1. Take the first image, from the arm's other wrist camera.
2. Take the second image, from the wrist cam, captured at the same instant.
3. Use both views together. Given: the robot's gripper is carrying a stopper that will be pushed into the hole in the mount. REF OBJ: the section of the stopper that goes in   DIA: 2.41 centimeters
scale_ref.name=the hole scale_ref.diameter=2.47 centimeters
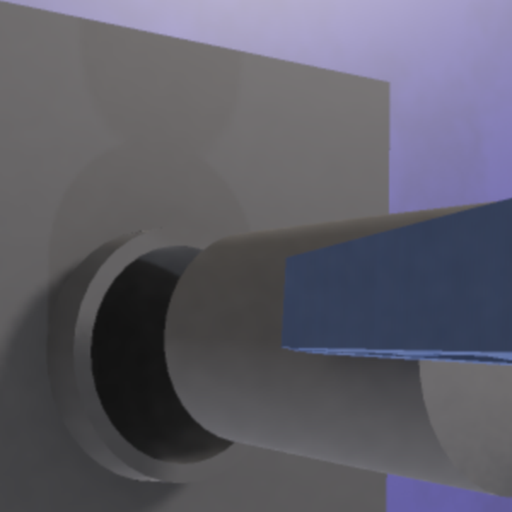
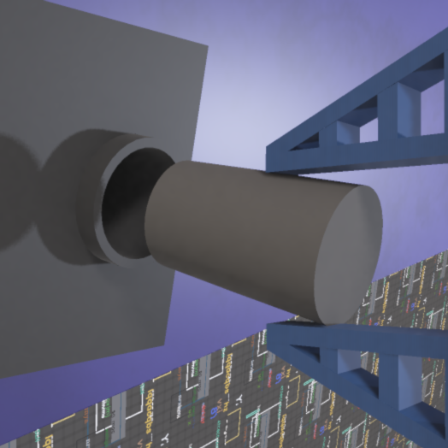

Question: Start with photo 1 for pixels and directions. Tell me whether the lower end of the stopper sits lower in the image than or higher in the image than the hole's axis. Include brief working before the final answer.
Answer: Tip at (251, 337), hole at (184, 354)
Gap along the axis ≈ 12.1 mm
Pushed straight in, it lands at (185, 341)
Its miss has a component of 12.8 px up in the image
Scale that way ≈ 8.86 px/mm
Offset = 12.8 / 8.86 = 1.4 mm
So: Higher

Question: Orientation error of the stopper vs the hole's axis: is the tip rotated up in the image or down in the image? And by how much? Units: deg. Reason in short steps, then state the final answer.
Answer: Tip at (251, 337)
10 mm back along its center line: (312, 340)
If it were straight, that would be at (312, 333)
The difference has a component of 6.2 px down in the image
At about 9.93 px/mm, that's 6.2 / 9.93 = 0.6 mm
Its back end leans asin(0.6 / 10) = 3° that way, so its tip points up in the image
So: Up, 3°

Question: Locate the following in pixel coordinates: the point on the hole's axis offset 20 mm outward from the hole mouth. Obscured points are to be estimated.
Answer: (297, 348)

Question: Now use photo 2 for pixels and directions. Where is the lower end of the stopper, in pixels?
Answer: (180, 214)

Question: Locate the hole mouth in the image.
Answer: (144, 204)

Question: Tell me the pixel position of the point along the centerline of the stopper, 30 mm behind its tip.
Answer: (309, 246)

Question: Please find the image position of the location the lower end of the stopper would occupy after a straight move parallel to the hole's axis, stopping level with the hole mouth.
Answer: (139, 203)
